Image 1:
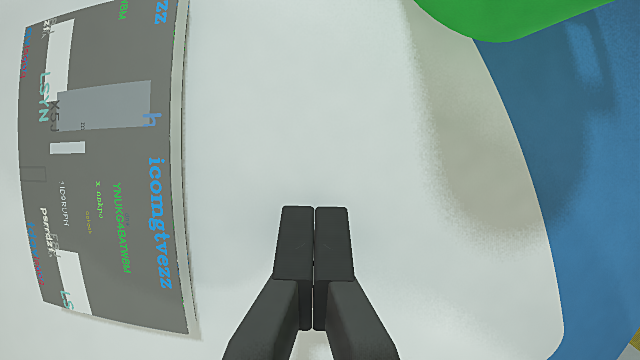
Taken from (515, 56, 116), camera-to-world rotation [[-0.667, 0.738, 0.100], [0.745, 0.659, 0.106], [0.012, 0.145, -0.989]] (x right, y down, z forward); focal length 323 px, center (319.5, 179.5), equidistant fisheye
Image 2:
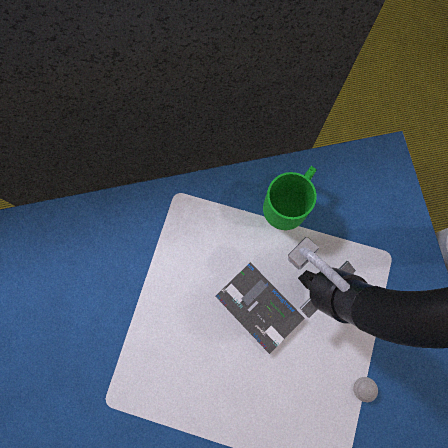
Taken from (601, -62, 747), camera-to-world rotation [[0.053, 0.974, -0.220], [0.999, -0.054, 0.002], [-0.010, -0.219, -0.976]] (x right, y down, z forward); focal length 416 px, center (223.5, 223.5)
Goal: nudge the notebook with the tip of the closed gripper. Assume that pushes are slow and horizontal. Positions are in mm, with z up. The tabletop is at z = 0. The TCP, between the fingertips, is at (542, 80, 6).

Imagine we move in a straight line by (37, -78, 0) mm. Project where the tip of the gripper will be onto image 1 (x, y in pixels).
(106, 169)

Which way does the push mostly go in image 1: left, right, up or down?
left

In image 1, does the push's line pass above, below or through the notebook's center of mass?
Through it

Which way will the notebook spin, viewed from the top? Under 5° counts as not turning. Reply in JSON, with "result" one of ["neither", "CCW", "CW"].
{"result": "neither"}

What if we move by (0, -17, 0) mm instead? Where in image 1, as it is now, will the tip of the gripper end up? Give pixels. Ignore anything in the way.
(277, 204)
